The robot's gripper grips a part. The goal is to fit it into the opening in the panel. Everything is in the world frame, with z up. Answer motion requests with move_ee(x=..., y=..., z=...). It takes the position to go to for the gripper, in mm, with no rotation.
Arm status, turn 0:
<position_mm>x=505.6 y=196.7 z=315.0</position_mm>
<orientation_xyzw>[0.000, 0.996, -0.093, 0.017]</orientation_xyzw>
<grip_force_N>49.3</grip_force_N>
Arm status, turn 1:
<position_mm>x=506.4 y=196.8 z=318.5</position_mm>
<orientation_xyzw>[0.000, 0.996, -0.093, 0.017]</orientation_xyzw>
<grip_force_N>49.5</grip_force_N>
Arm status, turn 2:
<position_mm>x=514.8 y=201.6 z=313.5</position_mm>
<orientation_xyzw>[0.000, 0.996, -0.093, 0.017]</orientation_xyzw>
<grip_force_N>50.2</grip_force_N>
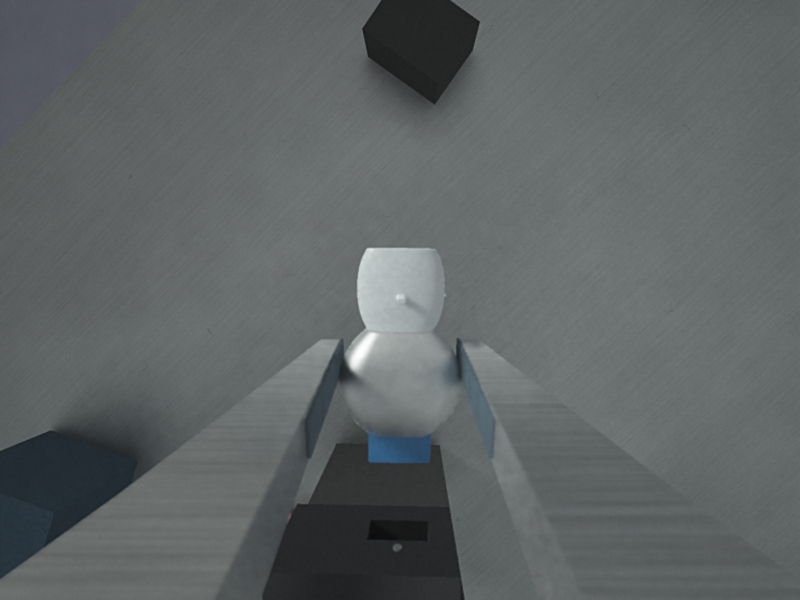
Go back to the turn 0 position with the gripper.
move_ee(x=505.6, y=196.7, z=315.0)
